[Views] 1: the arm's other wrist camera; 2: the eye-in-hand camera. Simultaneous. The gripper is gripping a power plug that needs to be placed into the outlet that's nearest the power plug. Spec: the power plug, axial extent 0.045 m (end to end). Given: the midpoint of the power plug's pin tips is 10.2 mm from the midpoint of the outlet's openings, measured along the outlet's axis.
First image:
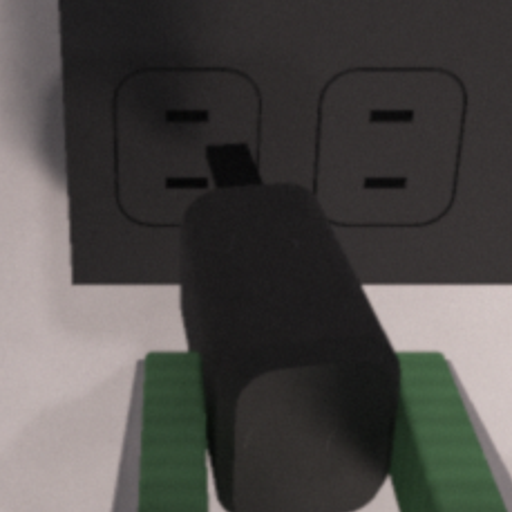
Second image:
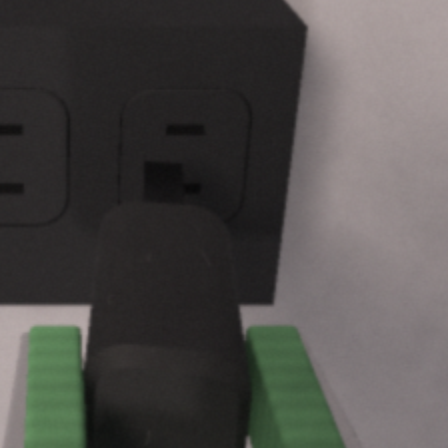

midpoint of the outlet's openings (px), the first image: (186, 150)
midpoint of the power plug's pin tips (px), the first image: (224, 183)
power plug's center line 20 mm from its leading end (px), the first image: (254, 273)
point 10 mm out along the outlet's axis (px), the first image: (187, 185)
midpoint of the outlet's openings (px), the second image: (183, 159)
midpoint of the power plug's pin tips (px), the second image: (161, 196)
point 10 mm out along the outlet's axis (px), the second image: (193, 192)
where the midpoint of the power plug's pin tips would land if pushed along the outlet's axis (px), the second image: (153, 162)
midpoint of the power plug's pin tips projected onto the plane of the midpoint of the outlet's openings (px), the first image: (220, 147)
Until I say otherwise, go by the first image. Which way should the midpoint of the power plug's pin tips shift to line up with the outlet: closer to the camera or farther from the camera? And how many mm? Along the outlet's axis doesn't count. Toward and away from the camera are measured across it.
0 mm
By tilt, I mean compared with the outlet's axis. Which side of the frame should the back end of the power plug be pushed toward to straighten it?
Left
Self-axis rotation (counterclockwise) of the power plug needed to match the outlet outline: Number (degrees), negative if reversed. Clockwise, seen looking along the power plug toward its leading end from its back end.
0
